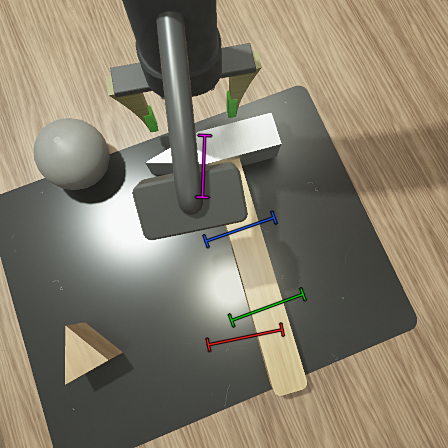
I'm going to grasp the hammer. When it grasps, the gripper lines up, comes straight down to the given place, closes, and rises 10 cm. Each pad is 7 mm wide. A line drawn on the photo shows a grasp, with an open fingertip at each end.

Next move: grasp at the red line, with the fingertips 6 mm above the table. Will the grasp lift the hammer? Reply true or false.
false
